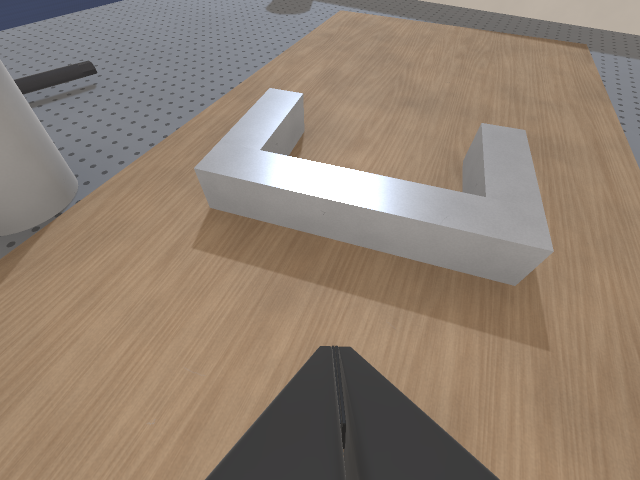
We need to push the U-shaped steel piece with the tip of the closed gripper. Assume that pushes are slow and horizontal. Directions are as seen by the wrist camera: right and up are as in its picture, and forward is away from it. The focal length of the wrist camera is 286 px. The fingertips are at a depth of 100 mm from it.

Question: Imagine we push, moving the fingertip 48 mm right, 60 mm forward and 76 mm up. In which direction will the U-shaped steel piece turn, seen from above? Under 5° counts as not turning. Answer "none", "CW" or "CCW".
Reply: CCW

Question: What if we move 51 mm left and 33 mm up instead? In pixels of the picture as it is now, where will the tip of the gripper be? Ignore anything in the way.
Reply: [188, 262]

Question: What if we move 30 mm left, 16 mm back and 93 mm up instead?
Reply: [236, 59]
